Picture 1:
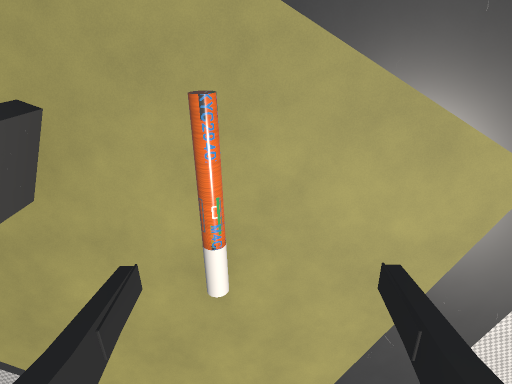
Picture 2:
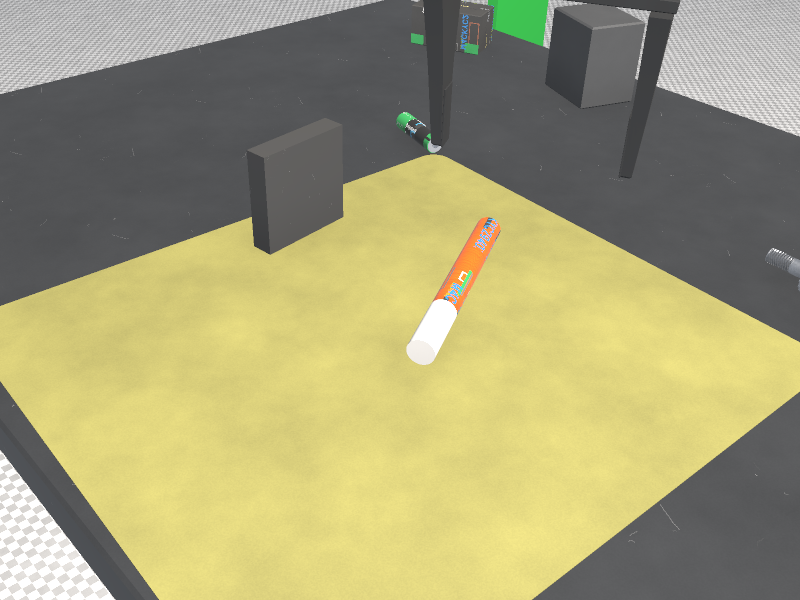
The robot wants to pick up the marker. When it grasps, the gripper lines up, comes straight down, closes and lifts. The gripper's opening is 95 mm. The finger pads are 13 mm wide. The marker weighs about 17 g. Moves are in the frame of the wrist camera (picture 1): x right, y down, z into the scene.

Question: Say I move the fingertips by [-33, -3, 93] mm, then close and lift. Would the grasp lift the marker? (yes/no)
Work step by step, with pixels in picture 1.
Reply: Open fingertips: [141, 237] and [278, 236]
Their height above the table: 6 mm
Way in: clear.
The fingers overlap it by 10 mm from their tips.
Width at the pads: 15 mm
Once gripped, the pads press on it head-on.
Weight: about 17 g
Center of mass: [211, 204], 27 mm horizontally from the middle of where it's gripped
The pads can hold that.
Answer: yes

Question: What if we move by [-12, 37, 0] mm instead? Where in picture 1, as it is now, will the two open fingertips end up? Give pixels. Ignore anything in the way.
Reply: [109, 367] and [347, 368]

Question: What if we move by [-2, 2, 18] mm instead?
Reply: [149, 271] and [358, 270]

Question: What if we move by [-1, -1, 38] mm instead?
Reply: [164, 256] and [349, 255]

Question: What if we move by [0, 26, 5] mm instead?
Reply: [144, 334] and [374, 334]

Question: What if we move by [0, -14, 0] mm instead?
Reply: [140, 240] and [379, 238]

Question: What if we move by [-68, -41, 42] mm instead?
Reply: [40, 178] and [218, 176]

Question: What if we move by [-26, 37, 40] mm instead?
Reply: [118, 327] and [300, 327]
